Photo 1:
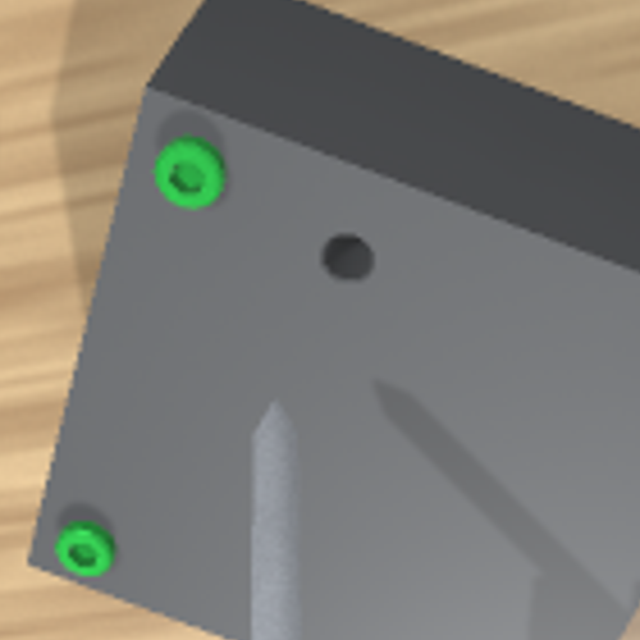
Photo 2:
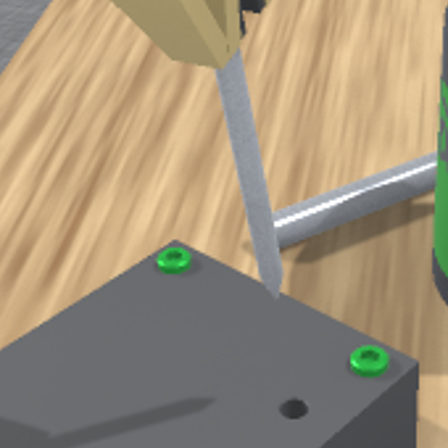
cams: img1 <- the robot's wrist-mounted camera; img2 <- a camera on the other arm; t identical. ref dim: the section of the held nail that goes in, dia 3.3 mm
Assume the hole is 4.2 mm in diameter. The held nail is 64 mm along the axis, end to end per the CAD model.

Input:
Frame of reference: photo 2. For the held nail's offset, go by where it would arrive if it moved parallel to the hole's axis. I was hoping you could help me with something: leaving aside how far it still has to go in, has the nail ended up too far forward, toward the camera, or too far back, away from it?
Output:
back

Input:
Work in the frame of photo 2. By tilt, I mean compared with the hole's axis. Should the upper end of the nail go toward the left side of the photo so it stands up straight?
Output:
No

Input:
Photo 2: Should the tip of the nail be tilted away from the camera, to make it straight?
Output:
No

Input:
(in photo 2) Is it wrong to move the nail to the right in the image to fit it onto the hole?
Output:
No

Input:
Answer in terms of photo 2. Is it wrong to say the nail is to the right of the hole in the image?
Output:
Yes

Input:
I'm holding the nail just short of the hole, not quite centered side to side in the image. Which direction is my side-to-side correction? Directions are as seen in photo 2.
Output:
Rightward.
